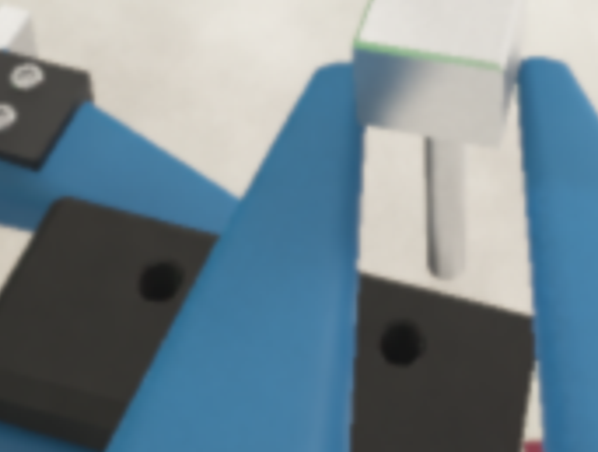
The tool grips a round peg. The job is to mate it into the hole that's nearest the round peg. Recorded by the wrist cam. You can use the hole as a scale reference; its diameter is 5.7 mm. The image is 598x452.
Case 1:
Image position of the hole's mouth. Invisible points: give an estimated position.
[401, 343]
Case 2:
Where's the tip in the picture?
[446, 261]
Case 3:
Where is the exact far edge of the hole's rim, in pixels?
[405, 322]
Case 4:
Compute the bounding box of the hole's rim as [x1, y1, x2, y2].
[380, 322, 422, 364]
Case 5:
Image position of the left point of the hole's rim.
[380, 339]
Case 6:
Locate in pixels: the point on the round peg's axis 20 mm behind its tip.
[445, 158]
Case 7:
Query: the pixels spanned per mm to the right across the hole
7.5
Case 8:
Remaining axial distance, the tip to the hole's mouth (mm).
24.8 mm
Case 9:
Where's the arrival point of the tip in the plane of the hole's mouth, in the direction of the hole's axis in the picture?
[426, 363]
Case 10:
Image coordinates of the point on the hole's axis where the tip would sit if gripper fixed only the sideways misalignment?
[418, 240]
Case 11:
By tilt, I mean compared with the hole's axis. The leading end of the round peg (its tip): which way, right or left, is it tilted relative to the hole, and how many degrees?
Right, 6°
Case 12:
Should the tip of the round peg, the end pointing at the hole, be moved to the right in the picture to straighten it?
No
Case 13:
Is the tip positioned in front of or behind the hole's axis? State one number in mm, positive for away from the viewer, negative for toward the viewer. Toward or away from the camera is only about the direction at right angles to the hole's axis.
-2.0
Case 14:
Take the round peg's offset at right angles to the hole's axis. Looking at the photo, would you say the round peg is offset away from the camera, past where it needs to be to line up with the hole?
No
